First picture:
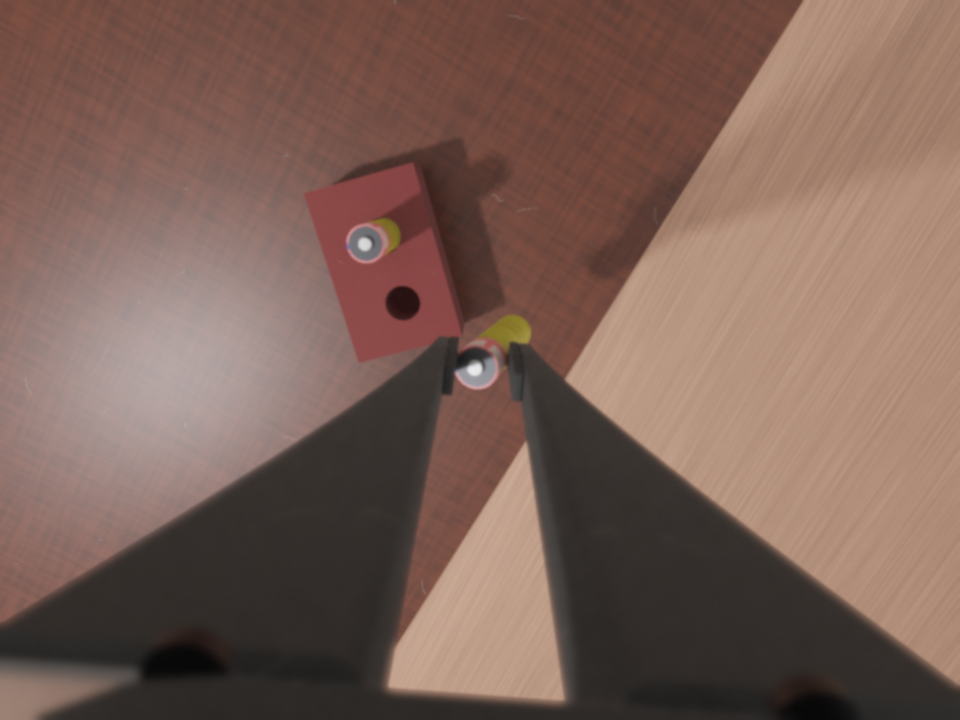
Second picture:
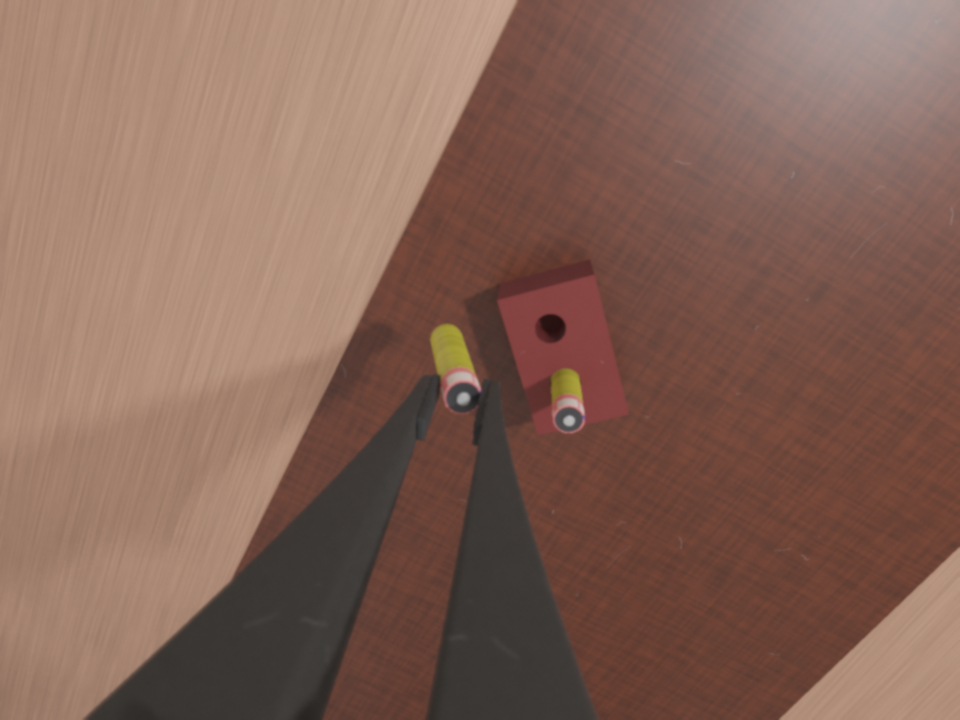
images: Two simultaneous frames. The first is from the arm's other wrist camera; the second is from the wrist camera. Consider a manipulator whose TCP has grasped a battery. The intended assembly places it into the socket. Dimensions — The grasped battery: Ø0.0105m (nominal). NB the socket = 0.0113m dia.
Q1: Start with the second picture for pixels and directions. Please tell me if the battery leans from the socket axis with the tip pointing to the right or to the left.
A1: Left
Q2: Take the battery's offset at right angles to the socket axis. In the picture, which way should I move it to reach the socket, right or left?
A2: right
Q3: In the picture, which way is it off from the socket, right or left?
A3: left
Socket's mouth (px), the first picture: [402, 303]
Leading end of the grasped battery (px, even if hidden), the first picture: [513, 332]
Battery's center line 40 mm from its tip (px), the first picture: [480, 363]
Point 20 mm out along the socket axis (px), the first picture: [394, 314]
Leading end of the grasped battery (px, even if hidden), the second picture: [446, 338]
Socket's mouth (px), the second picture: [550, 328]
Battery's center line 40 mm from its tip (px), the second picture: [461, 391]
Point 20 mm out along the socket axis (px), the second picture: [551, 349]
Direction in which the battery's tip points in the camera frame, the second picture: [-0.15, -0.39, 0.91]
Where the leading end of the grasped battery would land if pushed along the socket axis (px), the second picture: [454, 316]
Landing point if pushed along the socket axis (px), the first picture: [510, 317]
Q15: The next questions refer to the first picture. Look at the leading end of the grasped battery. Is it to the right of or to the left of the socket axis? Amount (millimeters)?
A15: Right, 34.7 mm
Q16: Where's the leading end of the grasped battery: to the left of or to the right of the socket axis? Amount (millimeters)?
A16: Right, 34.7 mm
